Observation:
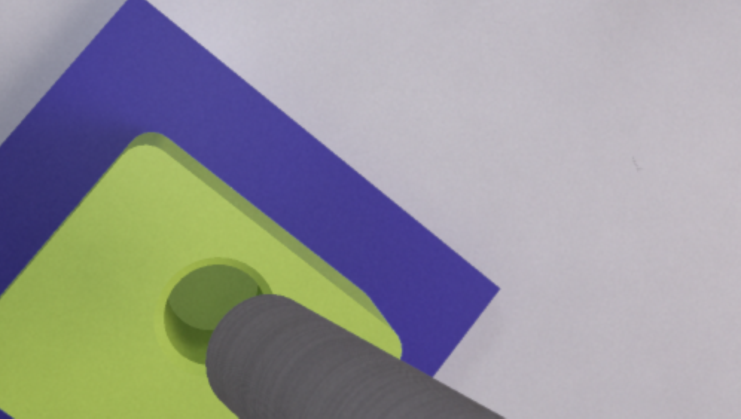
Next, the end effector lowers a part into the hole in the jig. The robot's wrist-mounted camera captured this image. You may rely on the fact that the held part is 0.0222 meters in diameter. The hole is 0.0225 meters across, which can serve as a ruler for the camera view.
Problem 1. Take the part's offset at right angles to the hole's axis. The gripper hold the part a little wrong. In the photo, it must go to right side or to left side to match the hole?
Left side
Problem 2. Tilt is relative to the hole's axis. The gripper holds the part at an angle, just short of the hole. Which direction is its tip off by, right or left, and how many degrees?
Left, 17 degrees
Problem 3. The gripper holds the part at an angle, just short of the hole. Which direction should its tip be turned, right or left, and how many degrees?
Right, 17 degrees
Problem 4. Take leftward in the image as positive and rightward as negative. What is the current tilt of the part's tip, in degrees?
17°
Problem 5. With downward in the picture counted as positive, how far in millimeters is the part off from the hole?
-2 mm
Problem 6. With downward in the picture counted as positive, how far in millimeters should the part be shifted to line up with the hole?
+2 mm
